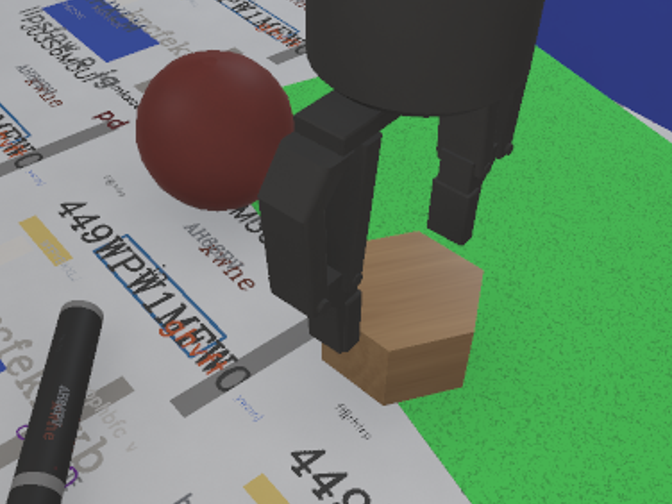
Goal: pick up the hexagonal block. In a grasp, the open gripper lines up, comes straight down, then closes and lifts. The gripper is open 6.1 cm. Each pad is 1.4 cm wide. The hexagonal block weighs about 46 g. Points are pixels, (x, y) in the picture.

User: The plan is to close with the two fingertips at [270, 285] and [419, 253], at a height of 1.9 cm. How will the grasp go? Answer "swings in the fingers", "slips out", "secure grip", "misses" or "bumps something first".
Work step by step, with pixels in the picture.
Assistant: Way in: a finger hits the hexagonal block at [432, 243].
Answer: bumps something first
